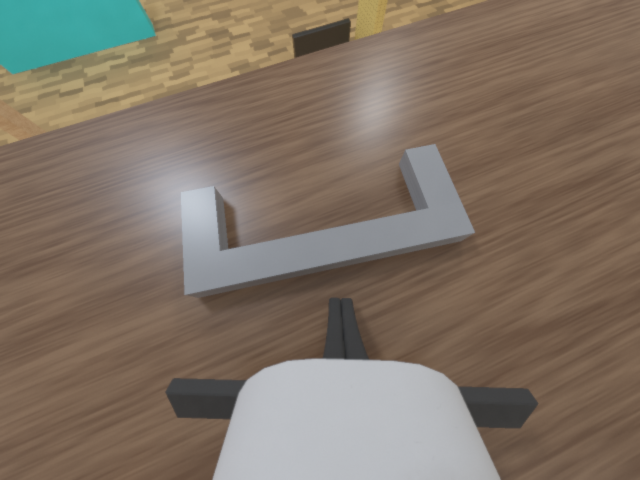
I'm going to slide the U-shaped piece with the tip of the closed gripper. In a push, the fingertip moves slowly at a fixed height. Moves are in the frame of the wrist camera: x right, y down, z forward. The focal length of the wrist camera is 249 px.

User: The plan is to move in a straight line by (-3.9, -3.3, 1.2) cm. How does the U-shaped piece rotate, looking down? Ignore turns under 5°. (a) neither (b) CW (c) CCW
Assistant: b

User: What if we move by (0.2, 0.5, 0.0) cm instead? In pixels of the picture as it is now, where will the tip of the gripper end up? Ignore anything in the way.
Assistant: (344, 310)

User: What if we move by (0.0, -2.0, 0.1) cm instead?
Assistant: (340, 267)

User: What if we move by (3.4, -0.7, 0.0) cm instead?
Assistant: (400, 290)

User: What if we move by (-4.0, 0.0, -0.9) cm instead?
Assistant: (266, 306)

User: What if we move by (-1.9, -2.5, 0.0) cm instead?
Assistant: (306, 258)

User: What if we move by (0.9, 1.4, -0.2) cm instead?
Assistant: (357, 326)
